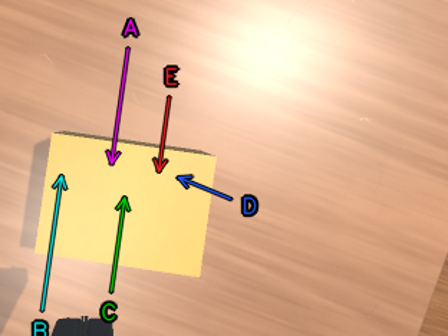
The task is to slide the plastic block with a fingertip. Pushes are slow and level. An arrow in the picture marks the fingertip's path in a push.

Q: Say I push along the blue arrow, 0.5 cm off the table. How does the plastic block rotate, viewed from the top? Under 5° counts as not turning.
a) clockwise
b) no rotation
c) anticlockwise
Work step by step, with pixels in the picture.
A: The push goes from [230, 199] to [178, 177].
In the picture, it goes mostly left.
The center of mass is at [125, 196]. Projected to the push's height, it's at [125, 191].
The push's line passes above the center of mass.
Pushing left, above the center of mass, turns it counterclockwise.
Answer: c
